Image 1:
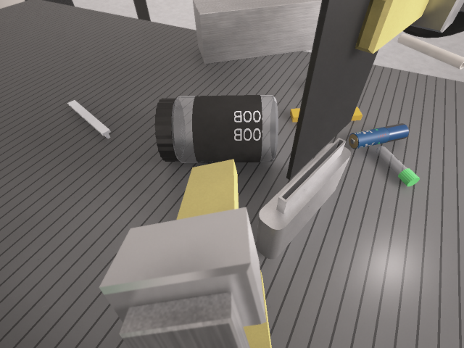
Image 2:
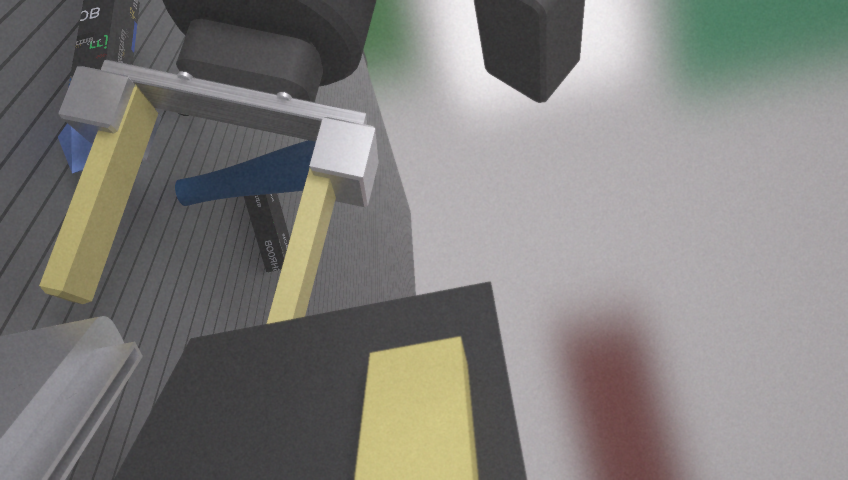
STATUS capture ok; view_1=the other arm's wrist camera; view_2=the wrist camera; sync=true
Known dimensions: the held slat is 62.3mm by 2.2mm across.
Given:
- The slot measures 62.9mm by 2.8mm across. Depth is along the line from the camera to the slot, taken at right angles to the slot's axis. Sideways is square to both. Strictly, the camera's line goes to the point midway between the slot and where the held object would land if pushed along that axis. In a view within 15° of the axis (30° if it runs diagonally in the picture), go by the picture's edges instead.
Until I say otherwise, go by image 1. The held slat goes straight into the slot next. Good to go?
Yes. It's lined up and straight, so push it straight in.
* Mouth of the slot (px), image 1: (315,166)
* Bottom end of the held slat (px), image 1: (321,147)
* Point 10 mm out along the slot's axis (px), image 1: (319,154)
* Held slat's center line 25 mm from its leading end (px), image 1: (333,108)
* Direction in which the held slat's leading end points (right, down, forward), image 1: [0.03, 0.66, 0.75]
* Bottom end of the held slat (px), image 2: (145,428)
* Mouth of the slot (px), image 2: (79,439)
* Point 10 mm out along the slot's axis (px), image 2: (121,432)
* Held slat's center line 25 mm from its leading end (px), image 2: (253,408)
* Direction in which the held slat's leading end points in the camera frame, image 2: [-0.98, 0.19, 0.10]
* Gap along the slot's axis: 15.6 mm
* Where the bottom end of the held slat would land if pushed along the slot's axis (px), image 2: (79,439)
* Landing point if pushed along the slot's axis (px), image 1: (315,166)
